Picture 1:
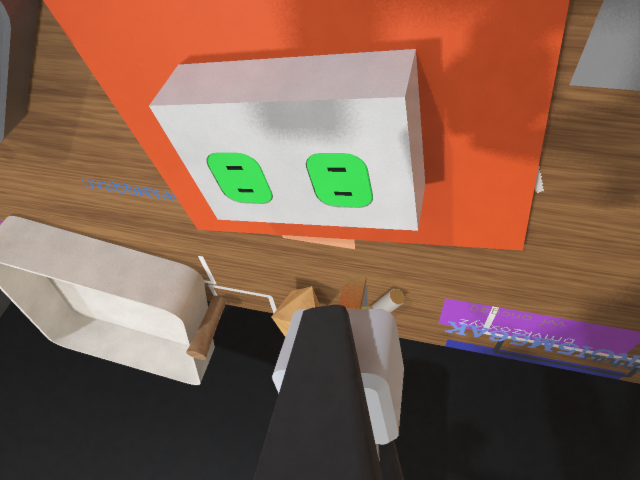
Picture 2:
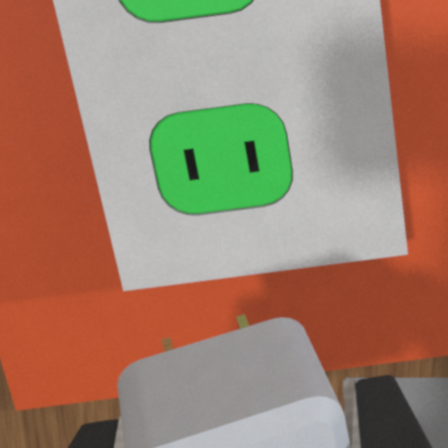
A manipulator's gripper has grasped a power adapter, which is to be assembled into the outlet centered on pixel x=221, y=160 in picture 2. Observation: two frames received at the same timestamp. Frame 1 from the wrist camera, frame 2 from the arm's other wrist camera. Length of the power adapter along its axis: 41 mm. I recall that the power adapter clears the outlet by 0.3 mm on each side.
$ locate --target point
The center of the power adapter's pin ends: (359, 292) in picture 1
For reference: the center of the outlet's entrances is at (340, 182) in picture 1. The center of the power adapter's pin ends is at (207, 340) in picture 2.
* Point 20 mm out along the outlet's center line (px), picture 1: (327, 224)
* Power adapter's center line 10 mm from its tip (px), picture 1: (354, 317)
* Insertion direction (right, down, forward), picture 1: [0.24, -0.79, 0.57]
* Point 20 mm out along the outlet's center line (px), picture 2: (211, 195)
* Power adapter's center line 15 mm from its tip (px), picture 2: (222, 393)
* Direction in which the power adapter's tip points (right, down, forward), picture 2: [-0.29, -0.40, 0.87]
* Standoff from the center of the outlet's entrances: 45.1 mm
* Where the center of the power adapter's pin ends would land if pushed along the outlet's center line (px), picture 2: (229, 232)
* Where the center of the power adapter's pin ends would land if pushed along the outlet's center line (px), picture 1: (383, 185)

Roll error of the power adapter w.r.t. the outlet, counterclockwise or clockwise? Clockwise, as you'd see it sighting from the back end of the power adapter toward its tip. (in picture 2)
Counterclockwise

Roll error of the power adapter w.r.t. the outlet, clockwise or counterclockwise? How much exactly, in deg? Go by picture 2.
3° counterclockwise

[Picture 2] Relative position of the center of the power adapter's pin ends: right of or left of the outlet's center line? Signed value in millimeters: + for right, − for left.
5.1

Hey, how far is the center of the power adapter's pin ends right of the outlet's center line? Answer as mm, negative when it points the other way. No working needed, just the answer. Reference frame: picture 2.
5.1

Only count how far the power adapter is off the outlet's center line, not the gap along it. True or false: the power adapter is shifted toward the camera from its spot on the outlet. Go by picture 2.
False

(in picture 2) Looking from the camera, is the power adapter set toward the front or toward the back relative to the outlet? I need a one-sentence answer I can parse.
It is set toward the back.

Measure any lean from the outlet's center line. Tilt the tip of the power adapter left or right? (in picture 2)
Right

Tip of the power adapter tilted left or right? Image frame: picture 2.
Left

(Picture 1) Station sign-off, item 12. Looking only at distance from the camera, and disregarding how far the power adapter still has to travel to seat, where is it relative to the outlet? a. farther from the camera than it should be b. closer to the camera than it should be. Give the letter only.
b

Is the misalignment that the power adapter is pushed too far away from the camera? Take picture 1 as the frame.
No

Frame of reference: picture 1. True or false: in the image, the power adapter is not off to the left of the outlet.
True

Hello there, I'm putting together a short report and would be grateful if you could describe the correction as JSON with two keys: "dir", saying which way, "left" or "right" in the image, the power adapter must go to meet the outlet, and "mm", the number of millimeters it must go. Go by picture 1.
{"dir": "left", "mm": 15.8}
